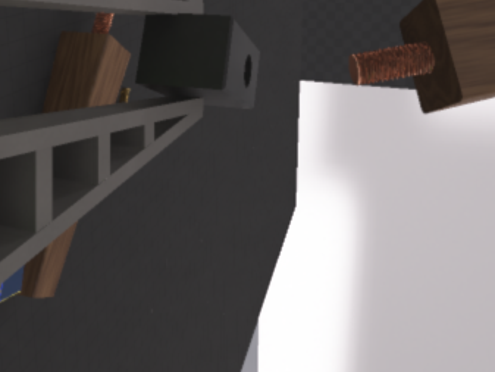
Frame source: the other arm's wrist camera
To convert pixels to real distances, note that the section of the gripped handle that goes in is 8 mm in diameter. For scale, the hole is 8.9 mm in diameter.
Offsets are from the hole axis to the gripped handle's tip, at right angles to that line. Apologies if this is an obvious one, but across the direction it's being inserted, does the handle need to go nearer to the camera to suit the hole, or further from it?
further
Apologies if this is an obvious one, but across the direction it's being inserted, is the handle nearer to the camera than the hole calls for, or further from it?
nearer
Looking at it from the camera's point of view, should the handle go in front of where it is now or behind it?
behind
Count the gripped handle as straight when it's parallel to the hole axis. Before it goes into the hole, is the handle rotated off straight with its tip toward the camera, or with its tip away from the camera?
It's rotated with its tip toward the camera.
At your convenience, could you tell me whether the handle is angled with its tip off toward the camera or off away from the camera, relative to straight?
Toward
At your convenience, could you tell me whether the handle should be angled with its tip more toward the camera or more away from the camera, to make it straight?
Away
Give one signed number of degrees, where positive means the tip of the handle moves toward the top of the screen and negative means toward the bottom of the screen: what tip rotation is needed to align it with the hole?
14
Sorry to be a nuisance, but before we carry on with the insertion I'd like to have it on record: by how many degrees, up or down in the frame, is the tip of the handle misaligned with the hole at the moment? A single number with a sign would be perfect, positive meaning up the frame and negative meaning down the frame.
-14°
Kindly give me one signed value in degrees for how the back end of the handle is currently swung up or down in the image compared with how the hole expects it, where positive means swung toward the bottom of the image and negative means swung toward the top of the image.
-14°
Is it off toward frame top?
Yes
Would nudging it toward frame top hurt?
Yes
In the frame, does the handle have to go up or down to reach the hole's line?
It has to go down in the frame.
